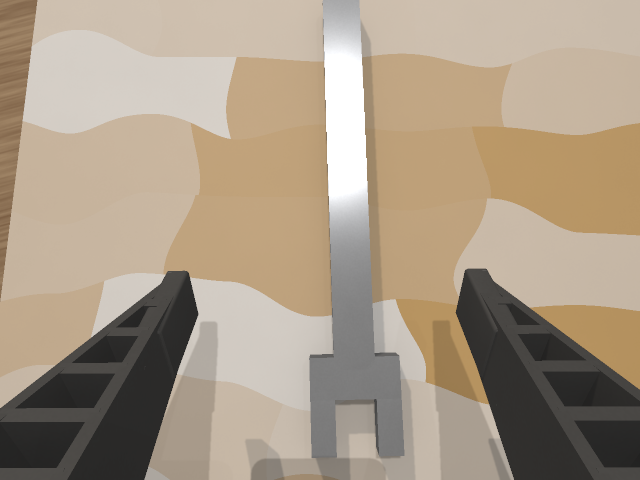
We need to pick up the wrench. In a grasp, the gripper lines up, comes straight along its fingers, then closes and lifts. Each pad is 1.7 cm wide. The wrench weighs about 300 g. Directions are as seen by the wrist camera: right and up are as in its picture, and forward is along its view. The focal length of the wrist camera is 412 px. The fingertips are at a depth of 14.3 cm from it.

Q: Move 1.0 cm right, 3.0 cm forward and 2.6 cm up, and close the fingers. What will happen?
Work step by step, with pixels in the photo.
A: Open fingertips: [238, 223] and [458, 221]
Their height above the table: 1.2 cm
Way in: clear.
The fingers overlap it by 0.4 cm from their tips.
Width at the pads: 1.6 cm
Once gripped, the pads press on it head-on.
Weight: about 300 g
Center of mass: [348, 231]
The pads can hold that.
Answer: It's held firmly, and lifts cleanly.

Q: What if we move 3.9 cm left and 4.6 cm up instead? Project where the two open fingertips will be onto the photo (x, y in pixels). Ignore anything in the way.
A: [82, 161] and [347, 158]

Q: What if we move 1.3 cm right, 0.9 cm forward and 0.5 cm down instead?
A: [235, 304] and [485, 302]

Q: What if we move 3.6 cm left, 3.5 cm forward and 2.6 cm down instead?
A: [134, 342] and [347, 341]

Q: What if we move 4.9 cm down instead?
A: [194, 434] and [459, 434]

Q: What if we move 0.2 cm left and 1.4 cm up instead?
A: [188, 252] and [454, 249]
